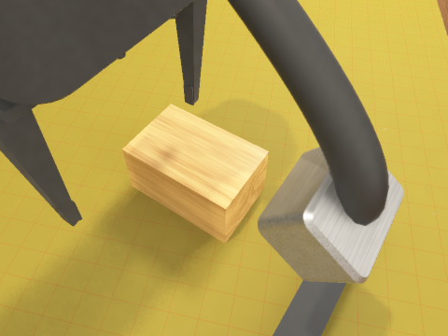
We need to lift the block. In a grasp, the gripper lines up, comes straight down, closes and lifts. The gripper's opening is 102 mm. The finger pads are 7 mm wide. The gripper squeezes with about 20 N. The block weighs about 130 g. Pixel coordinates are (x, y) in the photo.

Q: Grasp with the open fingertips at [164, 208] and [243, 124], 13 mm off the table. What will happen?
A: It's held firmly, and lifts cleanly.
